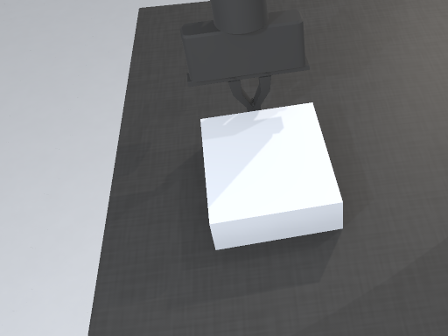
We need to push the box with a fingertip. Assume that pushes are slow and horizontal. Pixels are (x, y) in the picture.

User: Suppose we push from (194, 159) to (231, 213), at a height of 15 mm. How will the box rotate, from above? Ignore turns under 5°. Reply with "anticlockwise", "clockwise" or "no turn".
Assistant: anticlockwise
